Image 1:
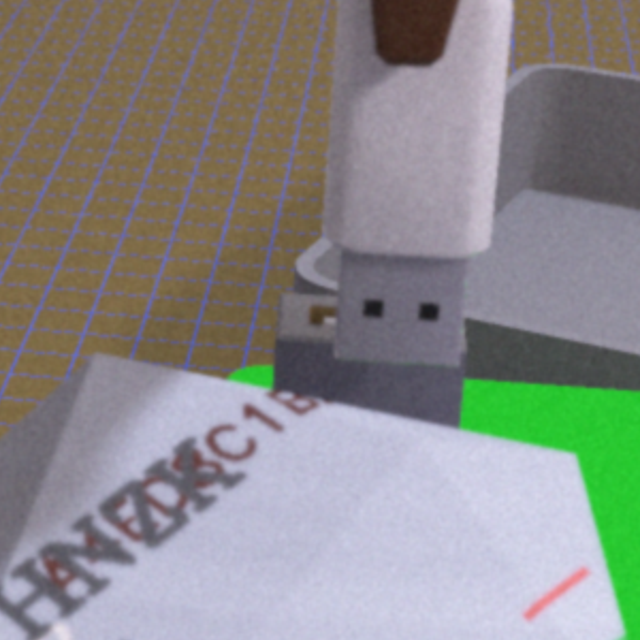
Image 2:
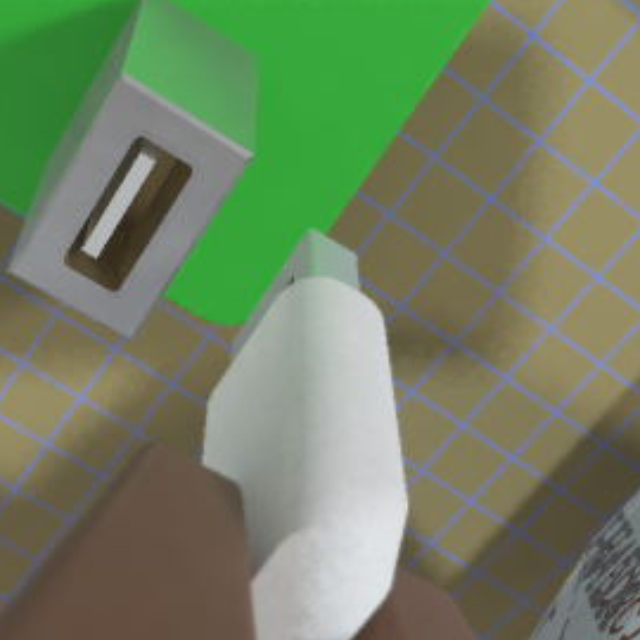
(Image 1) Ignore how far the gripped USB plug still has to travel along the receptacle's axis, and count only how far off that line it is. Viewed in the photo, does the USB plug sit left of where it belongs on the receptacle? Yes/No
No
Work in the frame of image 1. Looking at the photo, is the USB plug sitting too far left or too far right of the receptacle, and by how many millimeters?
Too far right, 2.8 mm
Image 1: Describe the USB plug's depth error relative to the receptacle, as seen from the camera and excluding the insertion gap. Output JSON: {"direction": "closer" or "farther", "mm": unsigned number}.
{"direction": "closer", "mm": 14.2}
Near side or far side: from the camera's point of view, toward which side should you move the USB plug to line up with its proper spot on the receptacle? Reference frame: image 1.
Far side
